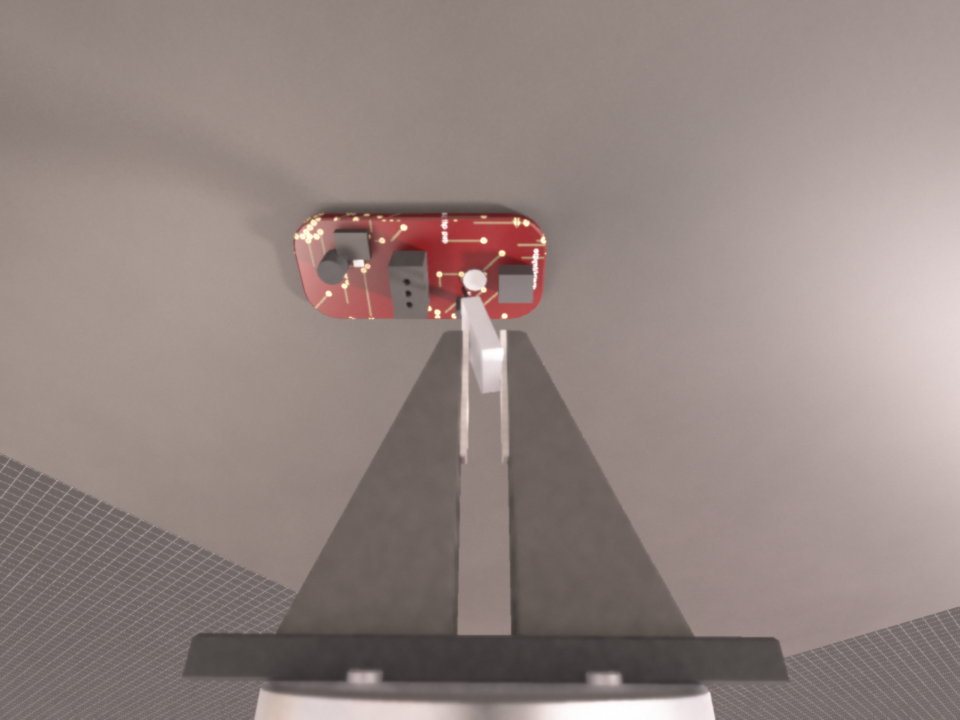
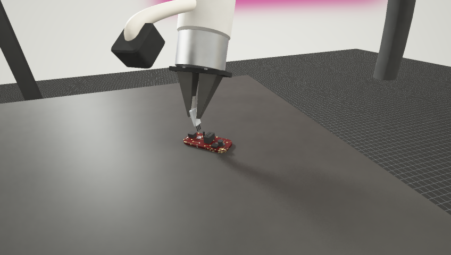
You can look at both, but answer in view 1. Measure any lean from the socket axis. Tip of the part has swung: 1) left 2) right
1
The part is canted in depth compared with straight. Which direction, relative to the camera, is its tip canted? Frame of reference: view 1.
Away from the camera
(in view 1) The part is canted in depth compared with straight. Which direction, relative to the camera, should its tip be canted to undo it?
Toward the camera
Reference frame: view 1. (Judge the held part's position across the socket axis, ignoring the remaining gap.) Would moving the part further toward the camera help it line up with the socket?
No
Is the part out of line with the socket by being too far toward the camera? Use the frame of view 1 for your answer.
Yes
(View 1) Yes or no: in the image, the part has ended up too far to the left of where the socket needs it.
No
